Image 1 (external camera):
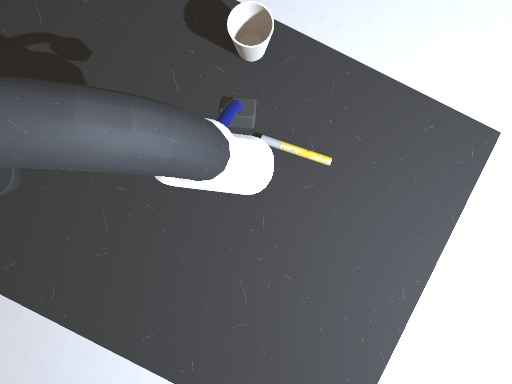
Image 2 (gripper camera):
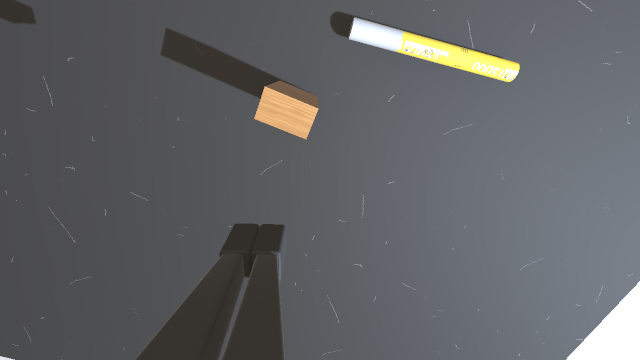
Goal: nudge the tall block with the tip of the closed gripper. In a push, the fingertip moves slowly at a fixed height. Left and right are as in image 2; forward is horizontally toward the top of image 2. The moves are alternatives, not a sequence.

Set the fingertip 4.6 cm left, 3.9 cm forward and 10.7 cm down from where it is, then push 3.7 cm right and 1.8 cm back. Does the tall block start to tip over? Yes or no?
Yes

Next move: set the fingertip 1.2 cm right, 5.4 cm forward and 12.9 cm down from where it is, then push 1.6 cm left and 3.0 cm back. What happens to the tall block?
It starts to tip over.
